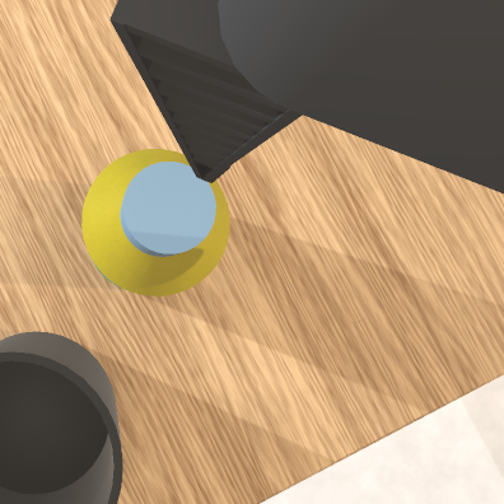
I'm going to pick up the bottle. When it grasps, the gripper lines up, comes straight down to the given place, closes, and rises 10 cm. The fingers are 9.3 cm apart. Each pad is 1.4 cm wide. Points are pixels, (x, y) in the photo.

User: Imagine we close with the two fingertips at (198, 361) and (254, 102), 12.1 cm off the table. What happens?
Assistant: A finger catches its edge, and pushes it aside.
